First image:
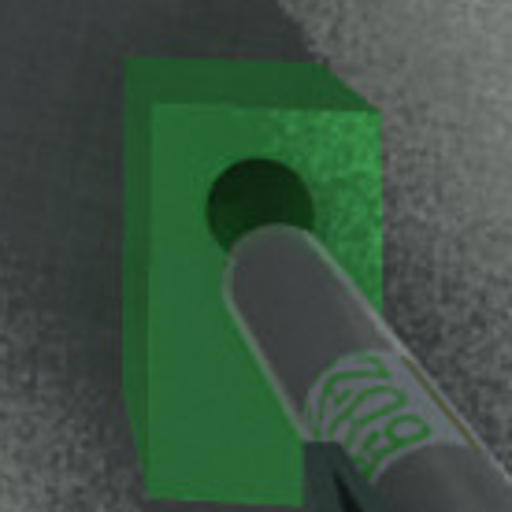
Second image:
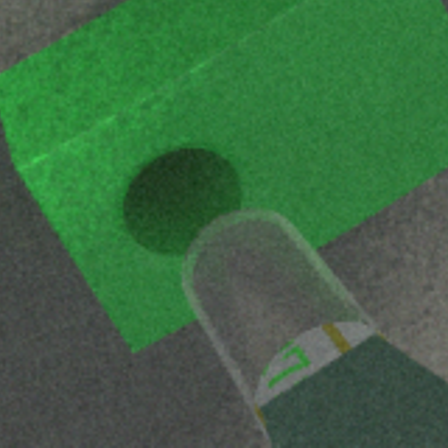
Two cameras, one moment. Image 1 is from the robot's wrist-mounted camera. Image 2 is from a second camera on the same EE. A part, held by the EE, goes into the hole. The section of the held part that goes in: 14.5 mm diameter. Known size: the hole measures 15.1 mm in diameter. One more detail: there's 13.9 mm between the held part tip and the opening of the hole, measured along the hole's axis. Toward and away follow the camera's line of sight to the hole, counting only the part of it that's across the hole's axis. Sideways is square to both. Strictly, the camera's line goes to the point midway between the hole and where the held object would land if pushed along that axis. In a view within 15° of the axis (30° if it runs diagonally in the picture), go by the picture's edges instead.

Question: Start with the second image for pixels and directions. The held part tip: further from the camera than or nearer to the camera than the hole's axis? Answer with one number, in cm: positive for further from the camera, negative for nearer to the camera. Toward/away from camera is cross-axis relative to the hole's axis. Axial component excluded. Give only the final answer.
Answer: 0.2
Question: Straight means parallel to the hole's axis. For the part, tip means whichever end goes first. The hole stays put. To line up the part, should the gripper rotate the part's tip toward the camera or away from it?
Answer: Rotate the tip 4° toward the camera.
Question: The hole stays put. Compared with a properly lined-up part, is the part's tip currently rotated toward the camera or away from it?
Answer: The tip is rotated 4° away from the camera.
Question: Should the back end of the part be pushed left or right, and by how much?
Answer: Left, 3°
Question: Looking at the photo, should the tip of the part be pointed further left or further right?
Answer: It should be pointed further right.
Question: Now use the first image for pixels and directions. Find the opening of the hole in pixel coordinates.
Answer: (262, 216)
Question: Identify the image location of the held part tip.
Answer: (275, 277)
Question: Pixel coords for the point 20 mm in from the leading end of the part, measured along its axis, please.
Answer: (335, 364)
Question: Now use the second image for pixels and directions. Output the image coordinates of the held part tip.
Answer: (240, 263)
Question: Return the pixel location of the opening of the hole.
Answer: (186, 208)
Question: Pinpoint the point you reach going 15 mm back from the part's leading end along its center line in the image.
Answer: (280, 320)
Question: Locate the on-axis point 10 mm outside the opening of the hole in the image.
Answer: (205, 247)
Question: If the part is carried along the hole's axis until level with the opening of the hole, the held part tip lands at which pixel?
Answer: (211, 208)
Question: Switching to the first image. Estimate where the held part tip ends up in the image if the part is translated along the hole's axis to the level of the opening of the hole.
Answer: (249, 235)
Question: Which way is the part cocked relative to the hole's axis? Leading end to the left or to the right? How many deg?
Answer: 4° left
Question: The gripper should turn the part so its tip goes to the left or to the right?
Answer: So the tip goes to the right.
